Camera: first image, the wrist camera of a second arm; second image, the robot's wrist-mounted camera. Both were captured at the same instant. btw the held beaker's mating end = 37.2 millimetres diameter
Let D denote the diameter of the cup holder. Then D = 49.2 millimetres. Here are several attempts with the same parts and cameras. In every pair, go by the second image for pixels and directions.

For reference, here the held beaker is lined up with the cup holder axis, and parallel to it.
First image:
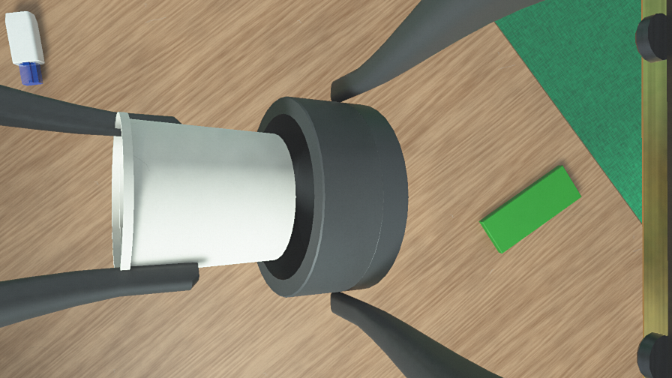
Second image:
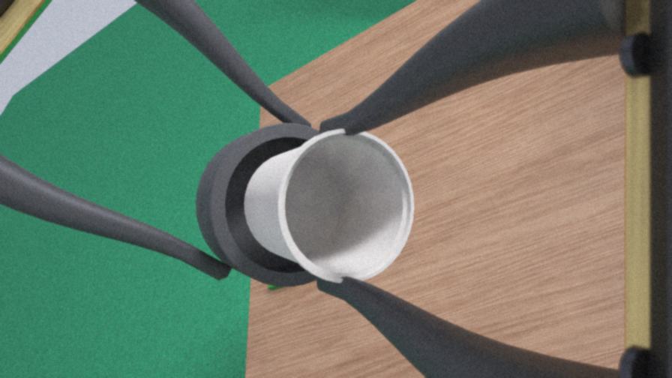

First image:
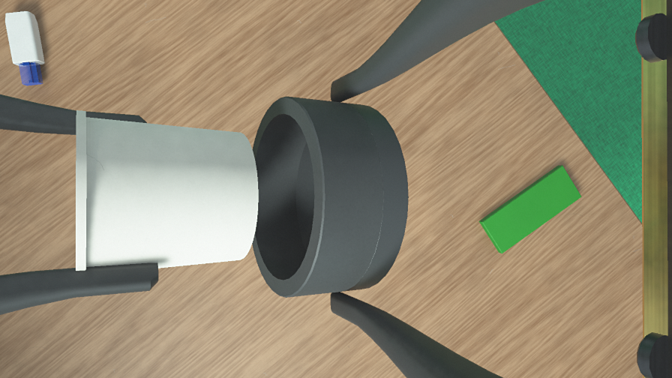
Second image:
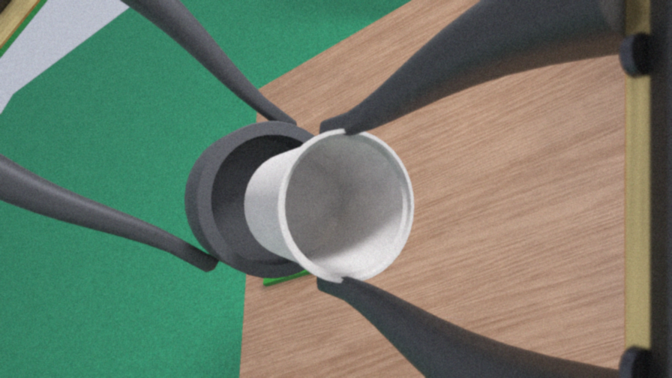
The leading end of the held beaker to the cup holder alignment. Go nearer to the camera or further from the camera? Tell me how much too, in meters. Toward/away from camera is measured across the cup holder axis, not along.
0.003 m nearer
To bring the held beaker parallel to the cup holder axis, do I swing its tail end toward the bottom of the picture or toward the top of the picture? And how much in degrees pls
0 degrees
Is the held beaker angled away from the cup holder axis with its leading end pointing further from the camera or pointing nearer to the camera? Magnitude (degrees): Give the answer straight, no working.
0 degrees

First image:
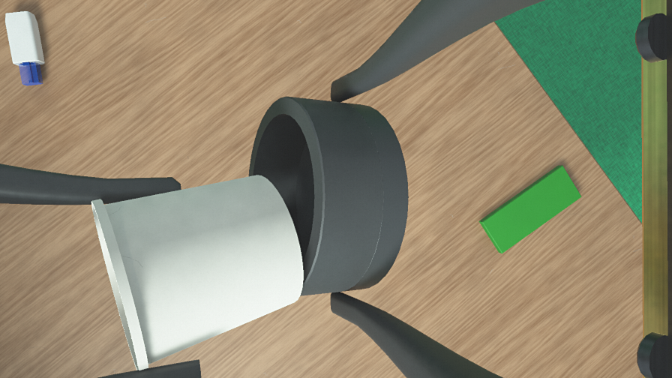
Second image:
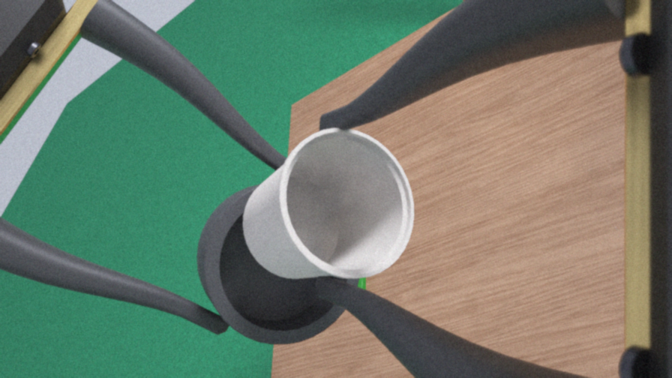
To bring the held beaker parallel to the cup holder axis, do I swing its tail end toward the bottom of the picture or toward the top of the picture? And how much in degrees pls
13 degrees down
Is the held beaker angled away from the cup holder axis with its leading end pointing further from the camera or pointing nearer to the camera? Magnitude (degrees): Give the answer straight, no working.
3 degrees nearer

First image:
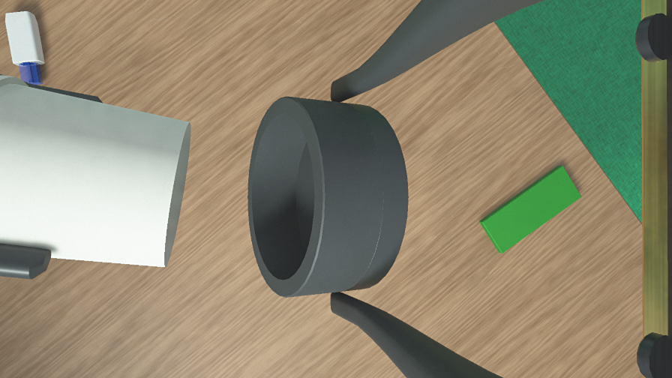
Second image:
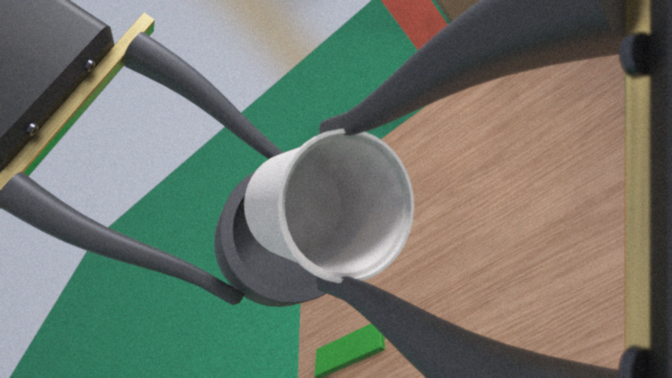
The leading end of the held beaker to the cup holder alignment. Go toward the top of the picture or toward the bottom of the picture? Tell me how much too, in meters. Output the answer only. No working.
0.003 m down
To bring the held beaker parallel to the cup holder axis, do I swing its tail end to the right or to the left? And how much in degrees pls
9 degrees left
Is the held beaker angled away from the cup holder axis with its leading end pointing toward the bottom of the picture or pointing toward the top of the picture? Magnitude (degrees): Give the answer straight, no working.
14 degrees up

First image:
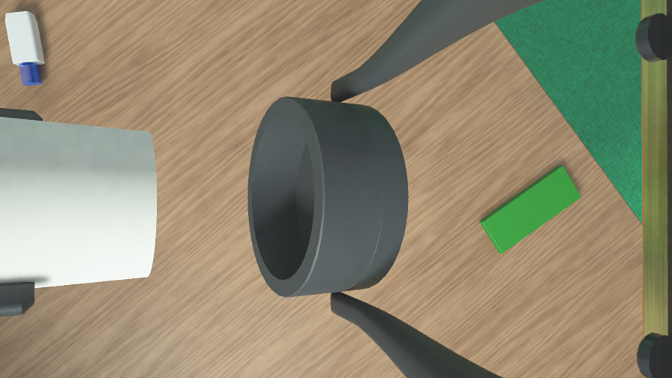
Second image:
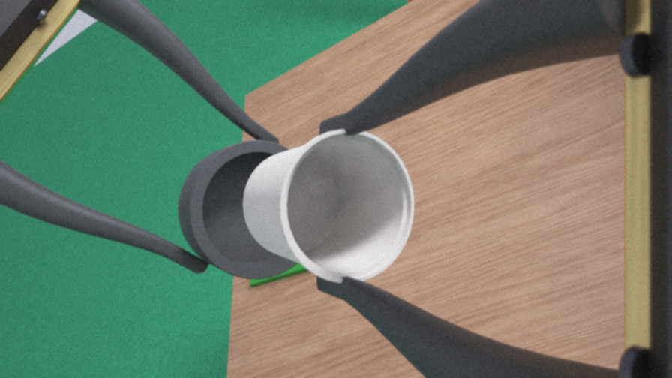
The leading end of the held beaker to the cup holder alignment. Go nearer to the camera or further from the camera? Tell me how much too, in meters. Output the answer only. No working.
0.001 m further
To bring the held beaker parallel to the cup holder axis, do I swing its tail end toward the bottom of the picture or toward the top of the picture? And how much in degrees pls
0 degrees
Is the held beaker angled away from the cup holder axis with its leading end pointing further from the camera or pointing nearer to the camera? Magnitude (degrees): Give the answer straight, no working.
0 degrees

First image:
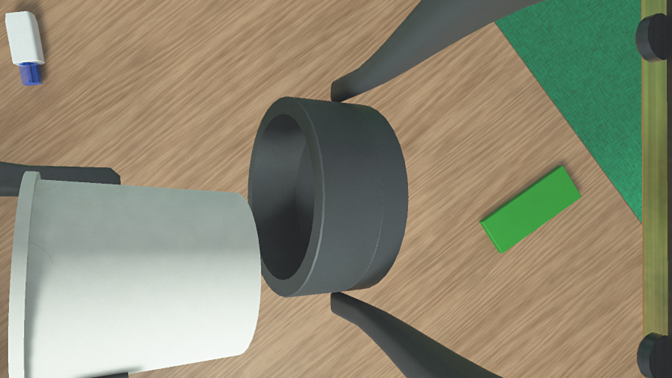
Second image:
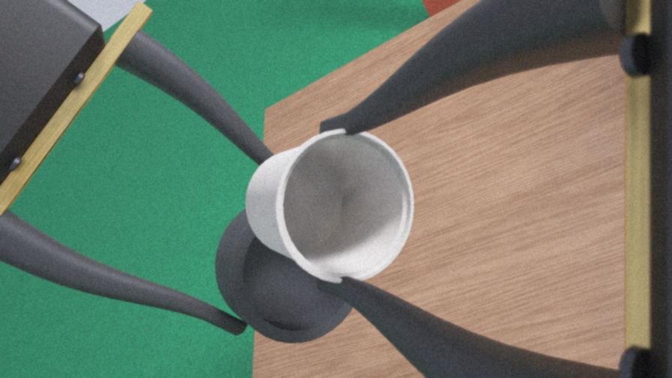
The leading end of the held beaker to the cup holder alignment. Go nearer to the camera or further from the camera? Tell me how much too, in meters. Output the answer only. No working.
0.016 m further
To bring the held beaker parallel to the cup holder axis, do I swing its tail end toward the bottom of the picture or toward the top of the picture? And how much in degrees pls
1 degree up
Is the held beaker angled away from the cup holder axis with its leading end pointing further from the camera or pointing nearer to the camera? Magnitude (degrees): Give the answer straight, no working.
1 degree further
